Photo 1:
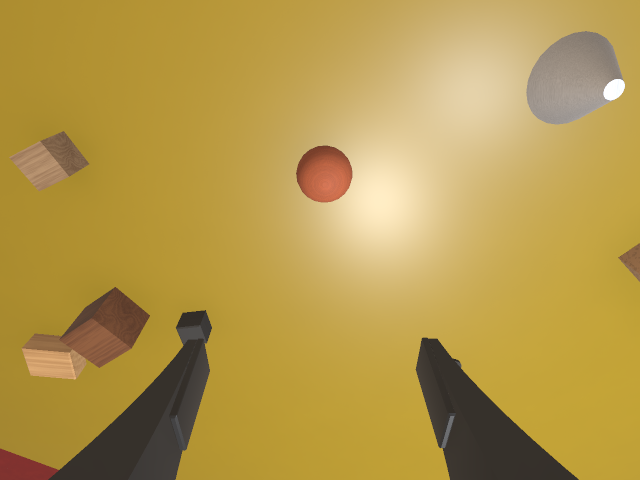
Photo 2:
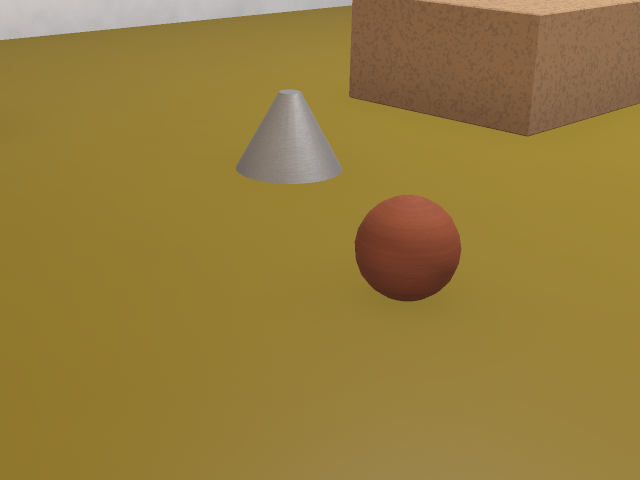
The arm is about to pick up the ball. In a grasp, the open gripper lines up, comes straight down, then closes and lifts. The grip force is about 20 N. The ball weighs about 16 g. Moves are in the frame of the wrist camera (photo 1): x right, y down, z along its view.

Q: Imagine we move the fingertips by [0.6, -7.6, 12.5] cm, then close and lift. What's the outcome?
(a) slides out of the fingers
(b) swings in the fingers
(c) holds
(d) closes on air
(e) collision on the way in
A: c

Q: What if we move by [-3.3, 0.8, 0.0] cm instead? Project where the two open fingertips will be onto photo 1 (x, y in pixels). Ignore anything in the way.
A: [109, 377] and [321, 375]

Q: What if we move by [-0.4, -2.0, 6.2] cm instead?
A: [236, 276] and [377, 276]
